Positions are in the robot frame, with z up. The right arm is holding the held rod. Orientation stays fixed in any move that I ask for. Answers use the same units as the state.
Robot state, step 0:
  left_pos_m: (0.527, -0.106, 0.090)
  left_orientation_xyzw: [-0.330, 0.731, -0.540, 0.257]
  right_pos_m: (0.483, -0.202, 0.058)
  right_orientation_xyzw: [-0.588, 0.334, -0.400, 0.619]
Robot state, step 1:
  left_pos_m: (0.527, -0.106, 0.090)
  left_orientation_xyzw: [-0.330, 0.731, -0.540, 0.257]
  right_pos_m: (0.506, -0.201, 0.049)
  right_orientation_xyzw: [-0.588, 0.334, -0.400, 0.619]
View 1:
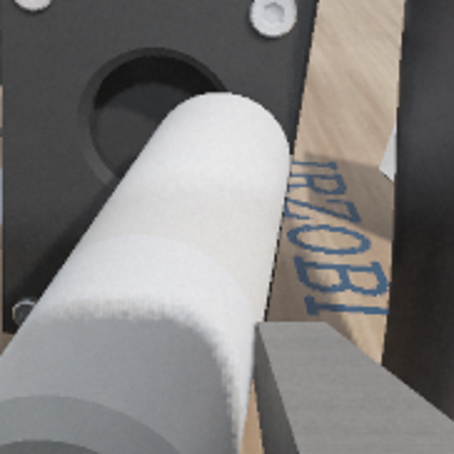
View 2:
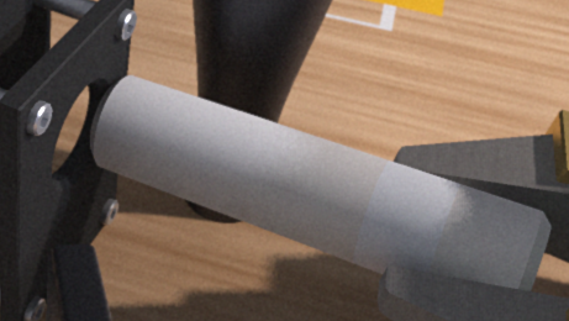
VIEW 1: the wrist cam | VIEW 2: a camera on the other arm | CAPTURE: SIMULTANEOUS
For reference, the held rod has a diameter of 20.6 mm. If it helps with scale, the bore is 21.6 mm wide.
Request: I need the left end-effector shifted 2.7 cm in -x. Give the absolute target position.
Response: (0.500, -0.106, 0.090)
